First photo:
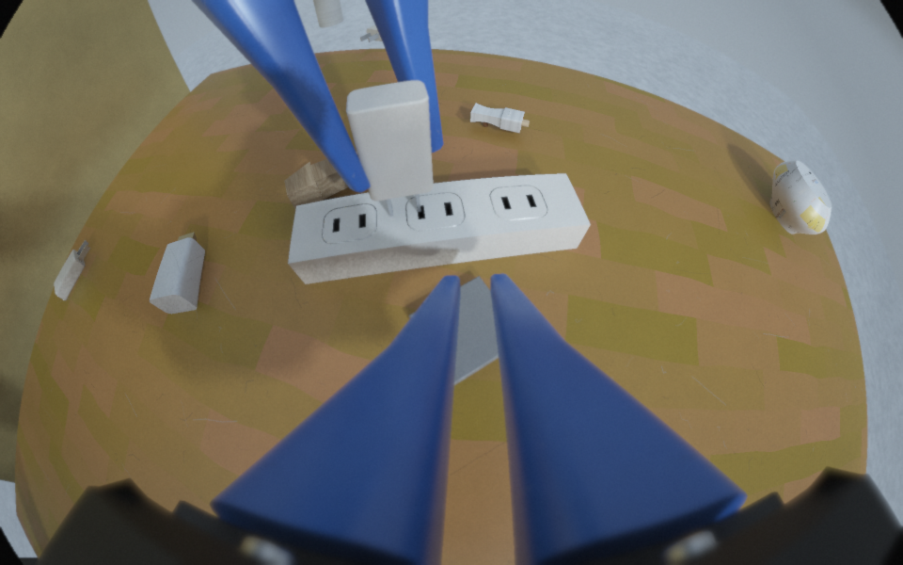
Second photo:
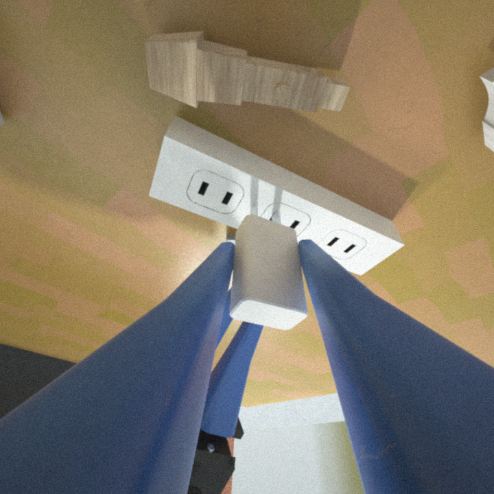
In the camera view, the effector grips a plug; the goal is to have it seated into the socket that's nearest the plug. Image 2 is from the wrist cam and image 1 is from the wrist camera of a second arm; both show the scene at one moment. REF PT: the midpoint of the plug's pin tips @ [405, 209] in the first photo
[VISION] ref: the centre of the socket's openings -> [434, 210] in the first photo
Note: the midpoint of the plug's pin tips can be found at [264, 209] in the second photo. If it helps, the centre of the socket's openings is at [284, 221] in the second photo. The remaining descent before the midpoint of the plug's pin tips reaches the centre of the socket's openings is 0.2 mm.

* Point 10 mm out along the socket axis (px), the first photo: [433, 195]
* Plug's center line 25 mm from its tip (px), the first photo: [398, 170]
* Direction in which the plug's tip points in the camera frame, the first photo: [0.00, 0.45, 0.89]
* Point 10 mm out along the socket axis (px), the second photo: [285, 234]
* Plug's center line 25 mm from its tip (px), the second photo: [266, 244]
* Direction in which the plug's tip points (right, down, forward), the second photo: [0.02, -0.74, 0.67]
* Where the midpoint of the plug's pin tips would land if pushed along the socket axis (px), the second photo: [264, 209]
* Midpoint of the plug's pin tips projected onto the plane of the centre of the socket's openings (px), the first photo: [405, 209]
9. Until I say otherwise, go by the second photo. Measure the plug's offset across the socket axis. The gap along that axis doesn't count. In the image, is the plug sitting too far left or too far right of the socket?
Left
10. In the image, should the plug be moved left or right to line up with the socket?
Right
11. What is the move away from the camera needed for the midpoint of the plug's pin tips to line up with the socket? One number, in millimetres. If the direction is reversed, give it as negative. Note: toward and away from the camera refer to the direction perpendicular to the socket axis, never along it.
10
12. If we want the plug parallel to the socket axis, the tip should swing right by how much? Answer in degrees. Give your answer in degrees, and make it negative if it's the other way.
0.2
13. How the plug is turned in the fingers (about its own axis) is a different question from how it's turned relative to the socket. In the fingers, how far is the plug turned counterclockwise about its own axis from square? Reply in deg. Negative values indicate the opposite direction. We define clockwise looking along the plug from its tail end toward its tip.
-28.2
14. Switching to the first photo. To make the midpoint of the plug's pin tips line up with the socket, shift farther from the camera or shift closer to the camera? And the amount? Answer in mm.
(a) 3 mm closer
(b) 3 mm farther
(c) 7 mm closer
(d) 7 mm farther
a
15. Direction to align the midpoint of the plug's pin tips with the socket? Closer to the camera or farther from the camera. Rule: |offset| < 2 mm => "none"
Closer
